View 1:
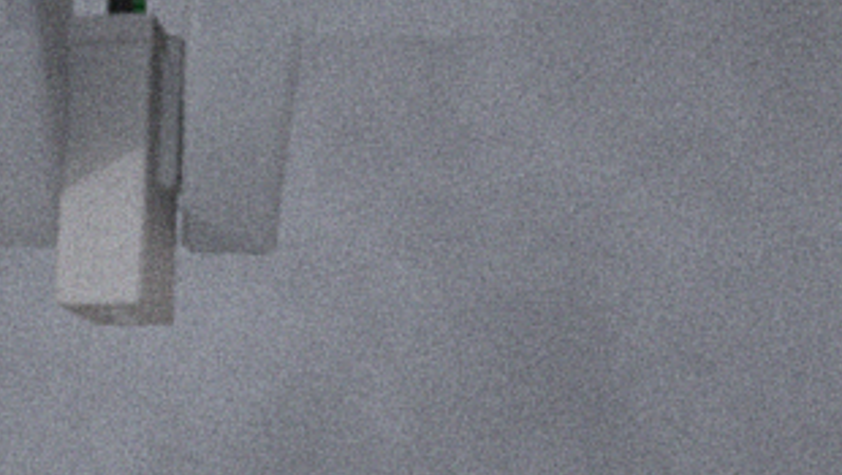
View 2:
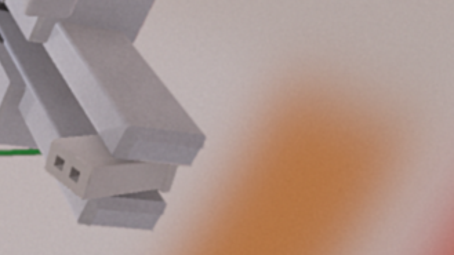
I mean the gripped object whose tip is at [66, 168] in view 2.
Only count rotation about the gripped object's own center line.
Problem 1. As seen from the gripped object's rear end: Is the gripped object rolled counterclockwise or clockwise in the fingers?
Clockwise
